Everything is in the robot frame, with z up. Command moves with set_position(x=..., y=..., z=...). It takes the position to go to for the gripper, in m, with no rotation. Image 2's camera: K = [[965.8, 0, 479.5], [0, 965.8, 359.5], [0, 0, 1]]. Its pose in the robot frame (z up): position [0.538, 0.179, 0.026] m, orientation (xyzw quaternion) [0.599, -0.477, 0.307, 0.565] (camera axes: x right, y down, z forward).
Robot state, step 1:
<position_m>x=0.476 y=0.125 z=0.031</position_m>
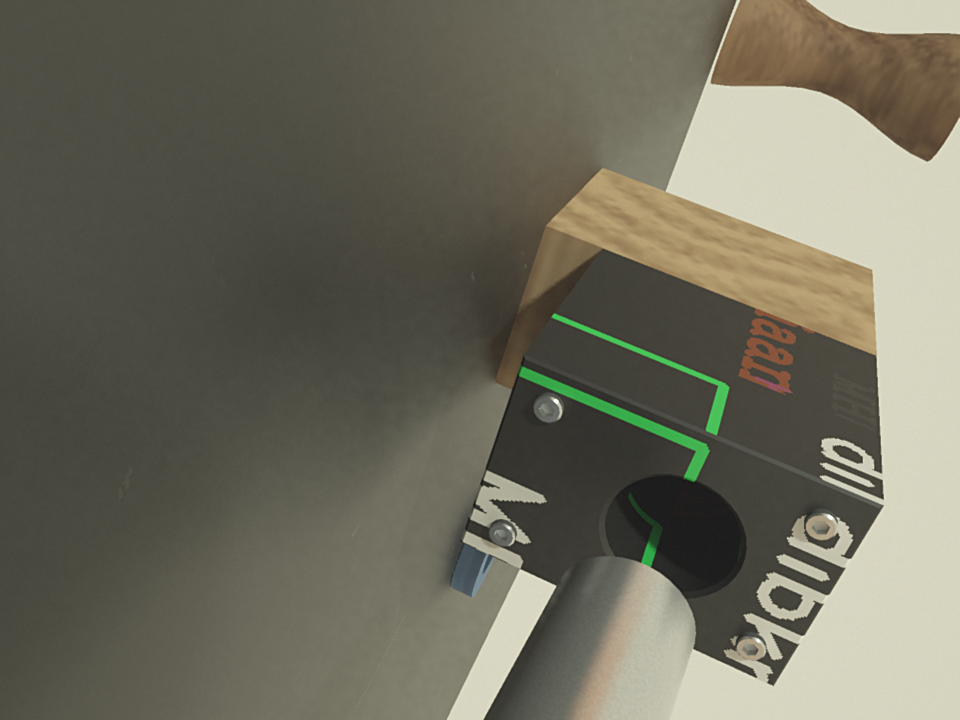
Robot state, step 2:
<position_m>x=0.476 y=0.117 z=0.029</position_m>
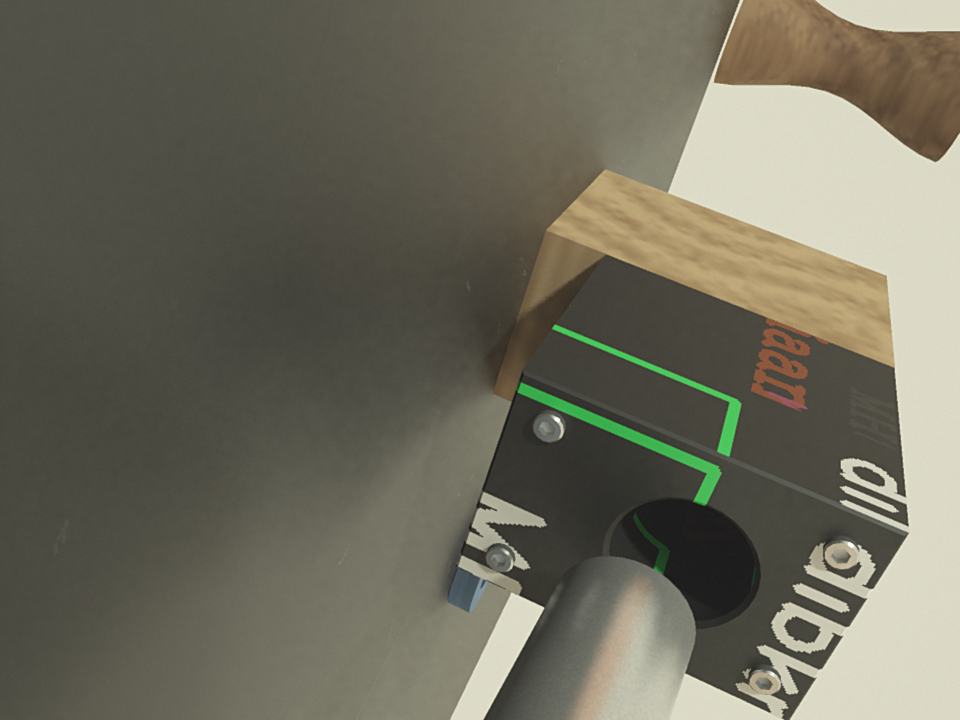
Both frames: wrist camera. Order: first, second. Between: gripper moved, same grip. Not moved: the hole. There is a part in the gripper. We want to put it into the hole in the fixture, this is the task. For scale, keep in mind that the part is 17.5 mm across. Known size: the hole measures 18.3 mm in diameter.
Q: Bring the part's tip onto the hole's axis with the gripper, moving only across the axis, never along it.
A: set_position(x=0.480, y=0.118, z=0.033)
